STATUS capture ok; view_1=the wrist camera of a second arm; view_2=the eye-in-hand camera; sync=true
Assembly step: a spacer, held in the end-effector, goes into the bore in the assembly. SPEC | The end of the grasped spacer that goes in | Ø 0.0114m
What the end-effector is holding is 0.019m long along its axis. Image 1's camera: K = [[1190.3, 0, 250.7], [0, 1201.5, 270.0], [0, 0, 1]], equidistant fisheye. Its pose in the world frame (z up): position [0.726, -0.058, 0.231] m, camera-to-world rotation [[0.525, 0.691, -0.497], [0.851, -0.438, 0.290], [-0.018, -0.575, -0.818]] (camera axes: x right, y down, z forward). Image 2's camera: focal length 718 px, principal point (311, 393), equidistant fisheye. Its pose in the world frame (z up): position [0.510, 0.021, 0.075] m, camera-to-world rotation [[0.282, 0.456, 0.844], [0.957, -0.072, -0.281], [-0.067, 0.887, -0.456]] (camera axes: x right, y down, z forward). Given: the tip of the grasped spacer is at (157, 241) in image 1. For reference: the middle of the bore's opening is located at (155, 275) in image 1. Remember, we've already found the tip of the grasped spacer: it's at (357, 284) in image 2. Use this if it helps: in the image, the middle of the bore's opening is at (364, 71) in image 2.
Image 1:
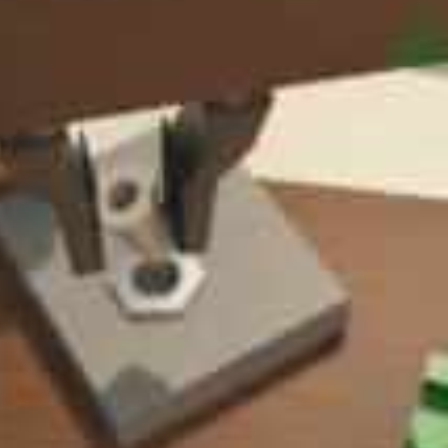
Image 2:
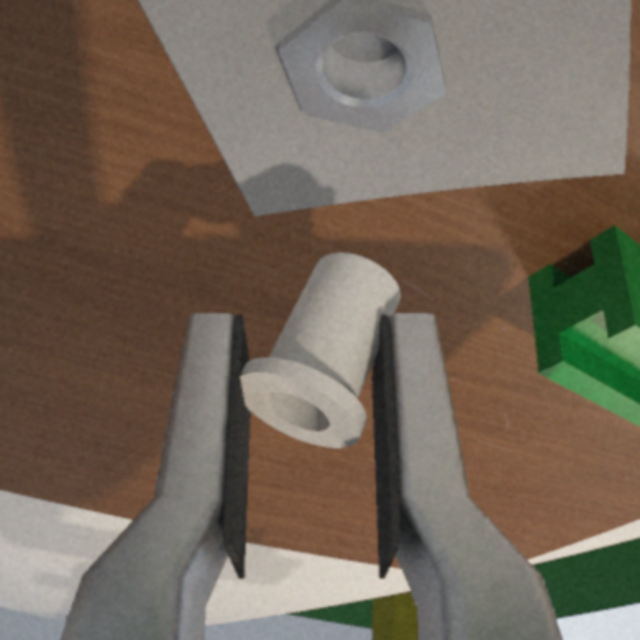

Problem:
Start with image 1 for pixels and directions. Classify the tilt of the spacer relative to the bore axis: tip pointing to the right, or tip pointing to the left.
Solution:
right
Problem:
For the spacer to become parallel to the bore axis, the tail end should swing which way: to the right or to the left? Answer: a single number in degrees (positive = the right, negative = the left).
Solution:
18.6
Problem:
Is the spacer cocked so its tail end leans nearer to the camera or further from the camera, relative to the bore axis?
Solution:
nearer
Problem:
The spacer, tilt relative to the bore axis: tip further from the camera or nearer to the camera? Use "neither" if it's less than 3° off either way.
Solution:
neither
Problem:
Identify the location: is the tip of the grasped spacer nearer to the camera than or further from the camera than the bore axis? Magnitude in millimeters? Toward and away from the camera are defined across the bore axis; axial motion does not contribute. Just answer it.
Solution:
11 mm nearer
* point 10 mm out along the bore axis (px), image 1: (152, 251)
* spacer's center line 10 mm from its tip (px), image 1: (139, 218)
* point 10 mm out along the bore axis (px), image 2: (362, 116)
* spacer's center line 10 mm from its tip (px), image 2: (327, 346)
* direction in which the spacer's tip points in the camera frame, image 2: [0.38, -0.82, 0.42]
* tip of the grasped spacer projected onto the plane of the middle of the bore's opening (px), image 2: (363, 131)
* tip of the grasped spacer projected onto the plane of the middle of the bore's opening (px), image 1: (167, 313)
